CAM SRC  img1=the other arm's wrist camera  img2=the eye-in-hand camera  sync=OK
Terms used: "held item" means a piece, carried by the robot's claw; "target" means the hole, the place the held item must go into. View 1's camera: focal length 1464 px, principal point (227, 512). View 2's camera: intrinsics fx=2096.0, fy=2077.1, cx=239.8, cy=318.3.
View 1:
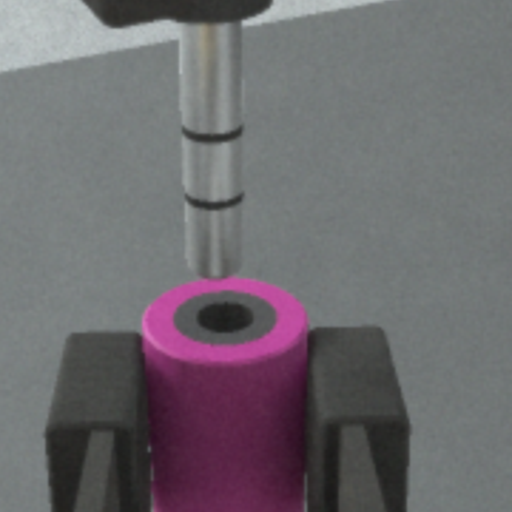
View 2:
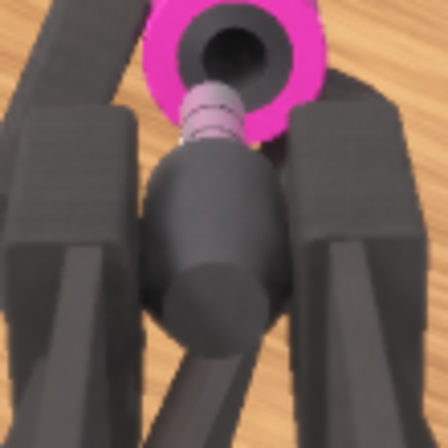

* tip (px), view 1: (216, 270)
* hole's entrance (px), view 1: (225, 317)
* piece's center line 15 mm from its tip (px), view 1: (212, 144)
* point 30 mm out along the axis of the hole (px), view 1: (220, 68)
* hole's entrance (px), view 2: (234, 58)
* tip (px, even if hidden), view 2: (212, 109)
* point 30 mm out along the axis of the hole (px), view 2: (239, 142)
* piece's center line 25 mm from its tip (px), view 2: (213, 186)
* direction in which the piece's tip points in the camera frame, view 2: [-0.02, -0.37, 0.93]
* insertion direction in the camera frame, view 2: [-0.02, -0.37, 0.93]
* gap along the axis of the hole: 8.4 mm
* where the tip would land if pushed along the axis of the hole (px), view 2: (212, 87)
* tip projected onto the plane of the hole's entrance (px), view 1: (217, 335)

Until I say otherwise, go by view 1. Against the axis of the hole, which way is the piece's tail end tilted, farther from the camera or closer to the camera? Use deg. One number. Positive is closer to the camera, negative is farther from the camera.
0

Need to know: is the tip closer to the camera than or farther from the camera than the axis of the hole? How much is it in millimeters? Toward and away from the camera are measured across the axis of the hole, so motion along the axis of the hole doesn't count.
3.8 mm closer

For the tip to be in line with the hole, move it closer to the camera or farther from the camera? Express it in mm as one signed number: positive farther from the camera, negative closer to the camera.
3.8

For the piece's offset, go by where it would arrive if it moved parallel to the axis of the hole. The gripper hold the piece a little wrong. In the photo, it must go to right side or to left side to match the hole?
Right side

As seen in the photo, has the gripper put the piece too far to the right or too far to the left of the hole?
It has put it too far to the left.
